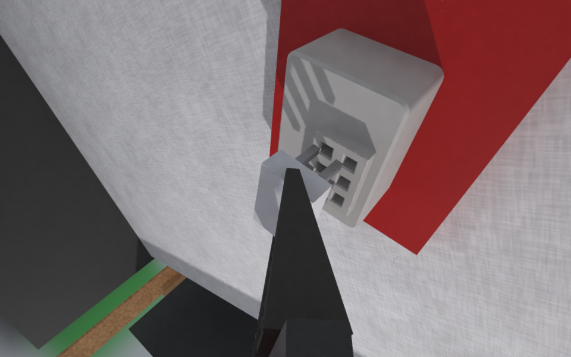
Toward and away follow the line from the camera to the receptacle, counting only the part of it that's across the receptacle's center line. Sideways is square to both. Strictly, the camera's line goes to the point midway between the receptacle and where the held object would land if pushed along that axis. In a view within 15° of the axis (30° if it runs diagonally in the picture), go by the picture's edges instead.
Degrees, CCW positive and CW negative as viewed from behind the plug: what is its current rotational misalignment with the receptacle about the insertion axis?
-4°
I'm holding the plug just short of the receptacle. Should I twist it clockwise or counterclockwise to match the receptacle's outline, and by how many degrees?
Counterclockwise, 4 degrees.
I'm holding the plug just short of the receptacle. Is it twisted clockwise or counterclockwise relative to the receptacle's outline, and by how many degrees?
Clockwise, 4 degrees.
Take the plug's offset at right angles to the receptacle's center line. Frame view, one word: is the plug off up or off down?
up
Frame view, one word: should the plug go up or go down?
down
